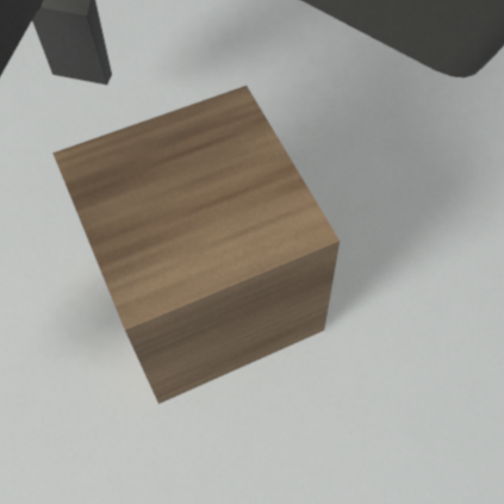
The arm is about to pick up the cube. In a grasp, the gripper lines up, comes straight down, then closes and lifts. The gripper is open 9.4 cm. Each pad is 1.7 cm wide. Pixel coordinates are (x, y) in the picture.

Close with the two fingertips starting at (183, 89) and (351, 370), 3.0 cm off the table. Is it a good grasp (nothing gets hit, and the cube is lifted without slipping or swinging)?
Yes.
